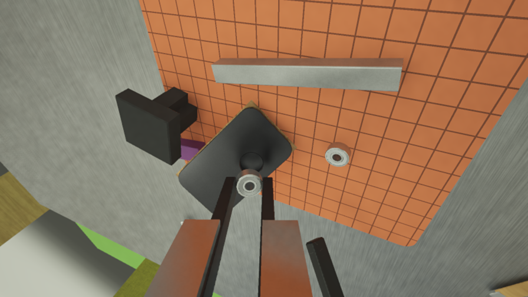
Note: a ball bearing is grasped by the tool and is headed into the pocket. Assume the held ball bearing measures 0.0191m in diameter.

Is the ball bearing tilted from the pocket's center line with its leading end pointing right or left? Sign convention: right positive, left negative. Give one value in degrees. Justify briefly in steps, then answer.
Leading end at [248, 180]
10 mm back along its center line: [249, 187]
If it were straight, that would be at [247, 185]
The difference has a component of 2.3 px right
At about 1.42 px/mm, that's 2.3 / 1.42 = 1.6 mm
Its tail end leans asin(1.6 / 10) = 9° that way, so its leading end points left
Answer: -9
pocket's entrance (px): [251, 163]
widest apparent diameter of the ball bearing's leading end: 26 px
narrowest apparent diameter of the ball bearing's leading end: 22 px
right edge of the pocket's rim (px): [262, 165]
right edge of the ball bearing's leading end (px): [261, 181]
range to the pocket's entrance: 22.5 cm
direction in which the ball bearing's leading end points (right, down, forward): [-0.12, -0.41, 0.90]

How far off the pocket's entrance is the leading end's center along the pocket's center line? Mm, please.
Unclear at this size: roughly 23 to 47 mm. A closer look would help.
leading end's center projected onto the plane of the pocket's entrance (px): [251, 166]
